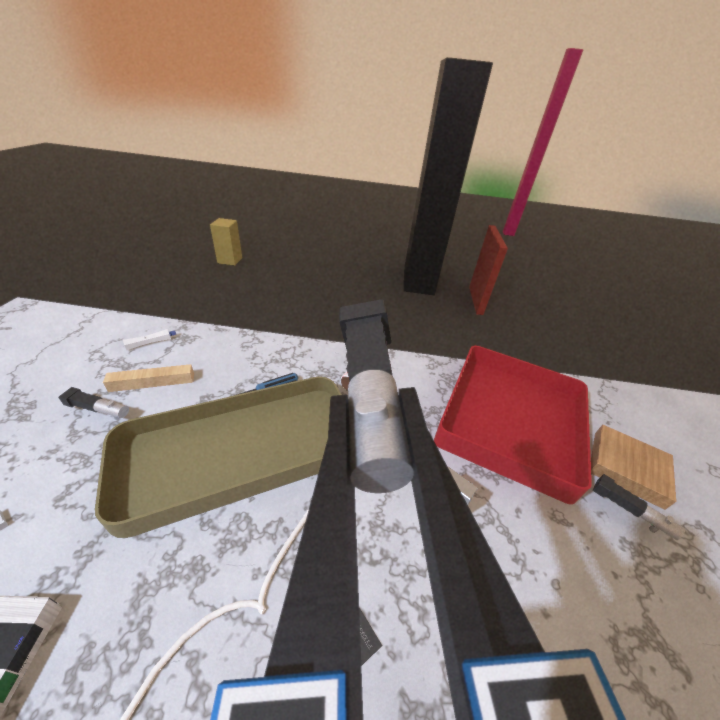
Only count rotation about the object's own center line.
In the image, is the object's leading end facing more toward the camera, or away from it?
Away
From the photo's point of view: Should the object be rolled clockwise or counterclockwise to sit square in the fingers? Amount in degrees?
Clockwise, 4.6°
